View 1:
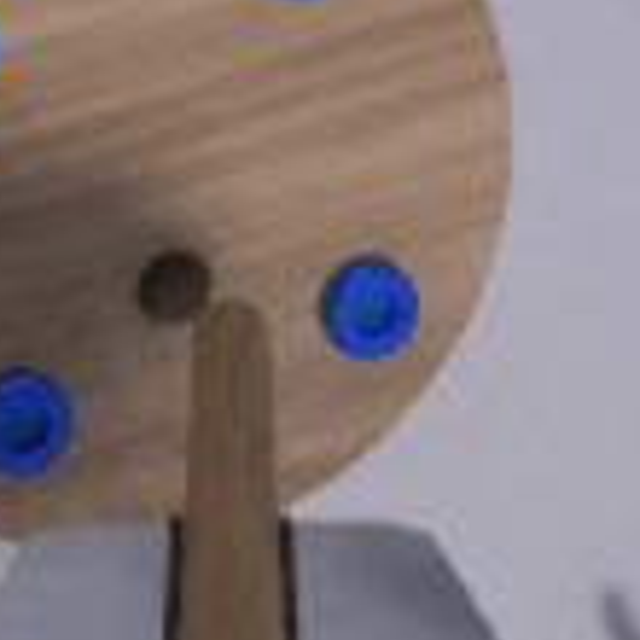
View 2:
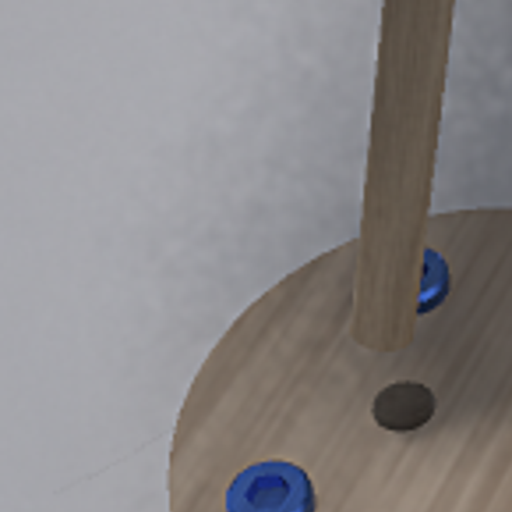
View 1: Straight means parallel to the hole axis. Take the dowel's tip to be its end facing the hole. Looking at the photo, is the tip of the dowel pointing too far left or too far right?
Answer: It's pointing too far right.
